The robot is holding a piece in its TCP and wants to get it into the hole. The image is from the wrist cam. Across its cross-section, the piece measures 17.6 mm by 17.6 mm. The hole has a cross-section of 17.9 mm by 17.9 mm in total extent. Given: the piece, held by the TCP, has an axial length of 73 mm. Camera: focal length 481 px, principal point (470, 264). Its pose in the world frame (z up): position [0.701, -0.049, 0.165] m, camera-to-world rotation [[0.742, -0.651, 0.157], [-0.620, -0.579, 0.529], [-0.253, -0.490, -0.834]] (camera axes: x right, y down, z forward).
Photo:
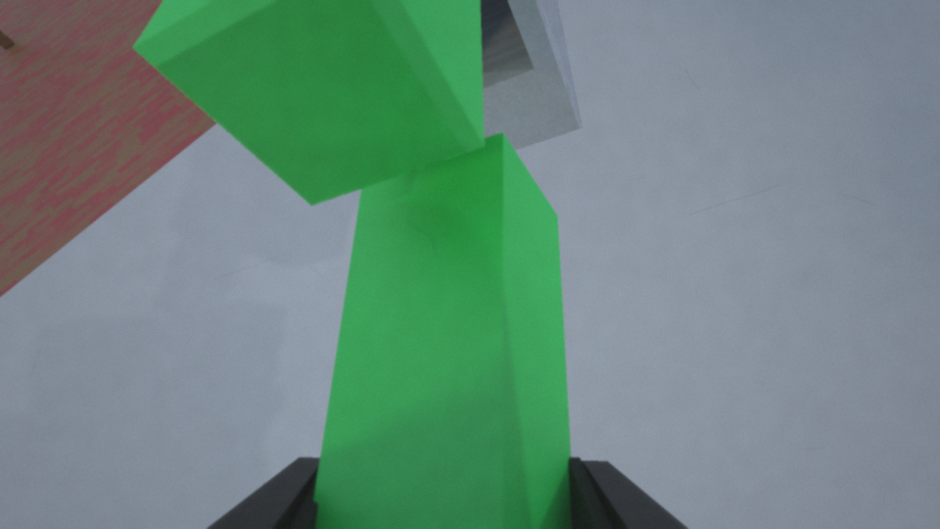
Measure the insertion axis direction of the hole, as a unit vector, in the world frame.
[0.63, 0.78, -0.05]

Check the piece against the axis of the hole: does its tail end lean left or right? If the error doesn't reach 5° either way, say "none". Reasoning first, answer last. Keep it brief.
Tip at (466, 189)
30 mm back along its center line: (455, 448)
If it were straight, that would be at (466, 441)
The difference has a component of 10.6 px left
At about 10.78 px/mm, that's 10.6 / 10.78 = 1.0 mm
Its tail end leans asin(1.0 / 30) = 2° that way, so its tip points right
Answer: none

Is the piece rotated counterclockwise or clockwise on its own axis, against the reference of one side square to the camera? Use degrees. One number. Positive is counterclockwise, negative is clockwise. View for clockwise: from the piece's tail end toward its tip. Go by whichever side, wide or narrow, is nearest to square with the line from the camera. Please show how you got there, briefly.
Across its tip, its midline runs from (414, 202) to (524, 173)
Square to the camera, that would run from (404, 186) to (527, 191)
So it's rolled about 29° counterclockwise
Answer: 29

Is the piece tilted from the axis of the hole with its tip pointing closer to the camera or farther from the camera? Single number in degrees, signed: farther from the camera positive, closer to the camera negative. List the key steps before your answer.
If it were straight, the piece would be seen about 48° from end-on
It's seen about 56° from end-on
Its tail end leans 56 - 48 = 8° farther from the camera, so its tip points closer to the camera
Answer: -8

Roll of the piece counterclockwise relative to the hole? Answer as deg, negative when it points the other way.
2

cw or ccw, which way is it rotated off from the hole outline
ccw

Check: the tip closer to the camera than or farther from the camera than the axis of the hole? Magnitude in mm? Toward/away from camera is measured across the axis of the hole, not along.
1.8 mm farther

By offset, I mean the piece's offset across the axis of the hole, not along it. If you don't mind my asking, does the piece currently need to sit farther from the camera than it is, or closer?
closer

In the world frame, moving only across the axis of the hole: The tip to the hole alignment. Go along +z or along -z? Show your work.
Move right ≈ -1.1 mm, along [0.74, -0.61, -0.27]
Move farther from the camera ≈ -1.8 mm, along [-0.24, 0.13, -0.96]
z: -1.1 × -0.27 + -1.8 × -0.96 = 2.0 mm
Answer: +z

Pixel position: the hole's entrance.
(459, 43)

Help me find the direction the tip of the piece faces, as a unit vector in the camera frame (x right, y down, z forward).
[0.03, -0.90, 0.43]

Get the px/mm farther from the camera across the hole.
6.1

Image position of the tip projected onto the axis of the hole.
(457, 178)

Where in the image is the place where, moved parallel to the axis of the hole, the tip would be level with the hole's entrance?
(466, 54)
